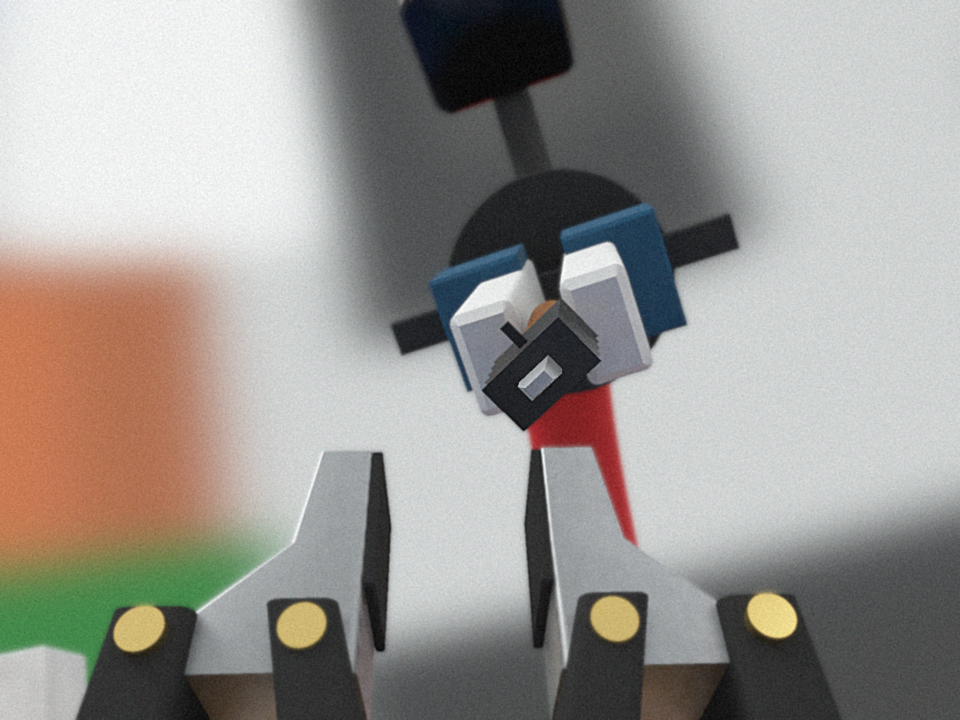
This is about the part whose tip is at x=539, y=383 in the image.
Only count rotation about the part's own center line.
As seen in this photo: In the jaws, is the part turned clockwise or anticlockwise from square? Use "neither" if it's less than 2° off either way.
anticlockwise
